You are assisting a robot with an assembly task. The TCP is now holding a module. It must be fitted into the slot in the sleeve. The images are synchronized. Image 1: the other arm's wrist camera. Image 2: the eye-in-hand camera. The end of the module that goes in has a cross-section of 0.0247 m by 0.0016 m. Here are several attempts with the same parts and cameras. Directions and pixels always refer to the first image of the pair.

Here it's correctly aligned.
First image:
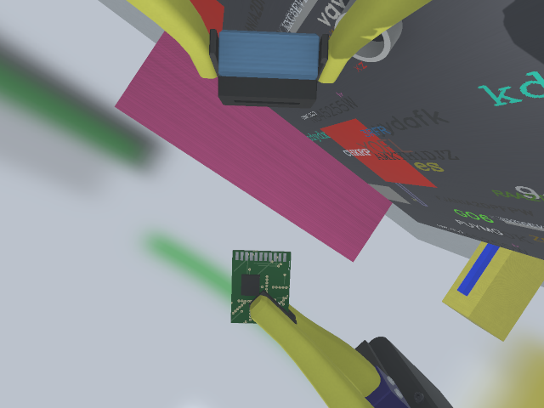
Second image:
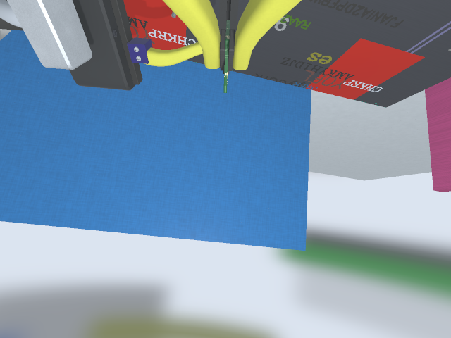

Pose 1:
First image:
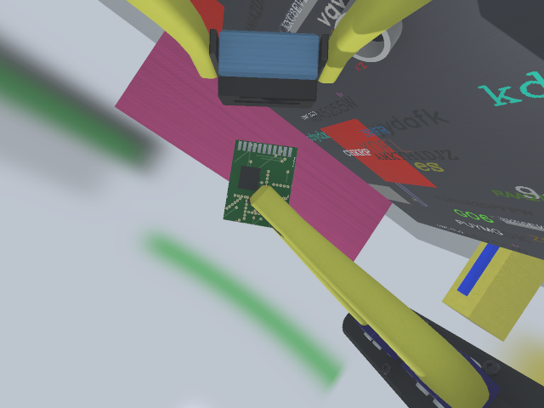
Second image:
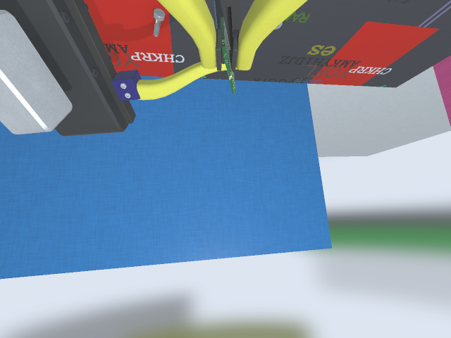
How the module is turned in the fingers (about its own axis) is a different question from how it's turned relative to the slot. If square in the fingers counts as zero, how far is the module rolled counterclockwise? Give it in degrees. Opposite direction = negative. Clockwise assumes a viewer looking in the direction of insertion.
15

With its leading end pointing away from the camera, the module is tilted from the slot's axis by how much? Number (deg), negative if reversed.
5

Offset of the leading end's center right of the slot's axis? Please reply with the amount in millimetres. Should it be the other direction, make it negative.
0.4

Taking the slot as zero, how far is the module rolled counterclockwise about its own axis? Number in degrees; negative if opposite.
9

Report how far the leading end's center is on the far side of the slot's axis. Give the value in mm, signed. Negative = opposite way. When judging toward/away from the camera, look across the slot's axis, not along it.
-3.6

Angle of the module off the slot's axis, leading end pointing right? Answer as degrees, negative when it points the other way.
7
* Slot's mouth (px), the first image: (267, 102)
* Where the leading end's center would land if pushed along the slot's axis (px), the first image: (268, 100)
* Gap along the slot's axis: 16.6 mm

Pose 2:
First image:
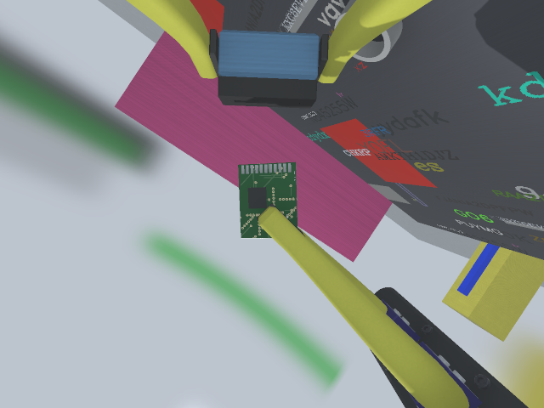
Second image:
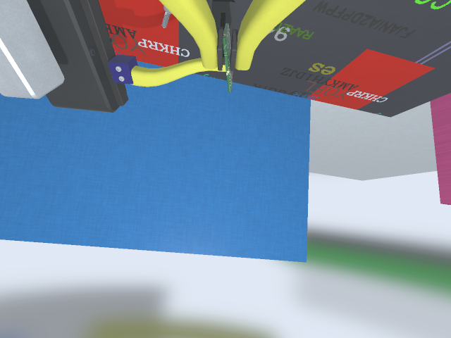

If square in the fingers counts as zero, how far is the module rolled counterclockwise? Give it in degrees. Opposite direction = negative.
9

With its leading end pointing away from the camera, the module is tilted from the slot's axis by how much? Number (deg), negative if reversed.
3

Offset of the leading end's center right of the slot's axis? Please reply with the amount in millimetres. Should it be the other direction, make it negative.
0.7

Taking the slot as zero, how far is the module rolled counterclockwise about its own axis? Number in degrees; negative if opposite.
9

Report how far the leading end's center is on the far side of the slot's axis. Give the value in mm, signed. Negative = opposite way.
4.5

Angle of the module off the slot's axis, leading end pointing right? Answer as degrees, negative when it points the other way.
-4
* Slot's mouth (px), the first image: (267, 102)
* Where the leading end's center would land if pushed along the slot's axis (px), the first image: (268, 105)
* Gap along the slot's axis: 24.0 mm
